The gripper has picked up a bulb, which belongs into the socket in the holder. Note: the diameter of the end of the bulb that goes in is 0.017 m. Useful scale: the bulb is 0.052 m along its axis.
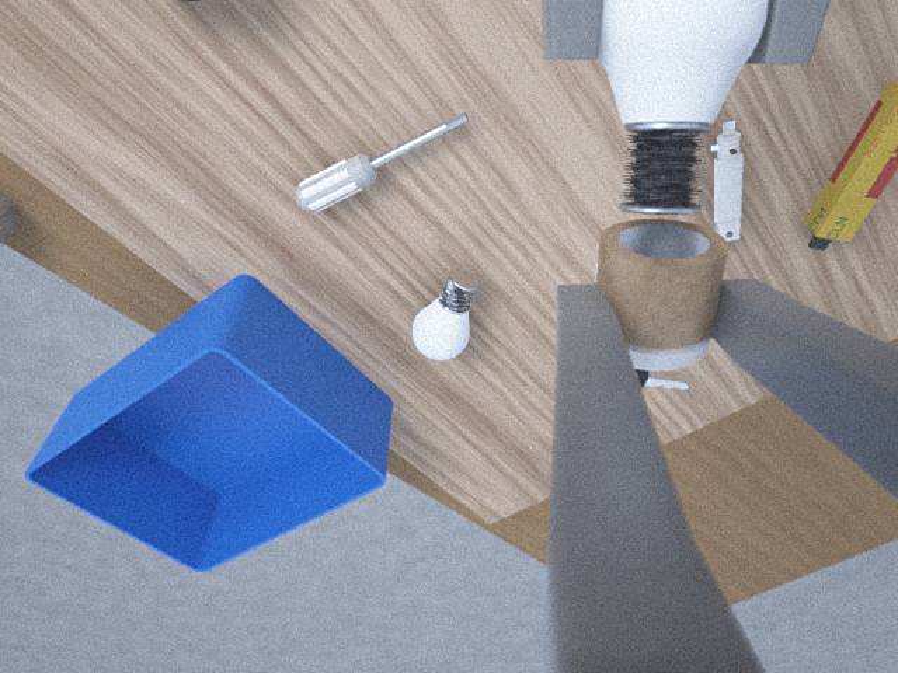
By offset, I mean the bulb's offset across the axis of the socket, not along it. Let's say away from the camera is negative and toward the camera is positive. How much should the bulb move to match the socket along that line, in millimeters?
+5.1 mm

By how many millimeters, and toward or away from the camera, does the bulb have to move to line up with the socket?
5.1 mm toward the camera.

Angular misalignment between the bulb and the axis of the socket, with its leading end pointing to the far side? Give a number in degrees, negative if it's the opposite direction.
-16

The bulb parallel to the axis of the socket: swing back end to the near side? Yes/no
Yes

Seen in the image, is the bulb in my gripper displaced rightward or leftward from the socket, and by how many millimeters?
Leftward, 1.6 mm

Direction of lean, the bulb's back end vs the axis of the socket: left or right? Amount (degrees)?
Left, 3°

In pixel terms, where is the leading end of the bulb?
(658, 211)

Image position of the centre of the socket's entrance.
(662, 240)

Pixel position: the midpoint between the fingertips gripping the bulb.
(670, 61)

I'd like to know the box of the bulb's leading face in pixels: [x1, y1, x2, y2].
[620, 208, 698, 214]

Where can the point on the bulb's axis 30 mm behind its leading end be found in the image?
(673, 52)

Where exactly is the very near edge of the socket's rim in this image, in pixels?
(660, 258)

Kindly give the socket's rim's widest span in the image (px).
92 px

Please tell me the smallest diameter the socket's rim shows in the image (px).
33 px

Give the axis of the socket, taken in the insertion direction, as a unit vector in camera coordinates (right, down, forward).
[0.04, 0.86, 0.51]

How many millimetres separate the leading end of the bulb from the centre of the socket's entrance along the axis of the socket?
4.2 mm

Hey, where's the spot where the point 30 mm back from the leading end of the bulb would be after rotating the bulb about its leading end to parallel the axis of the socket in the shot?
(680, 52)

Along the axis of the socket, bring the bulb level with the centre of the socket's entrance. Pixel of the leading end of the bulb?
(656, 230)
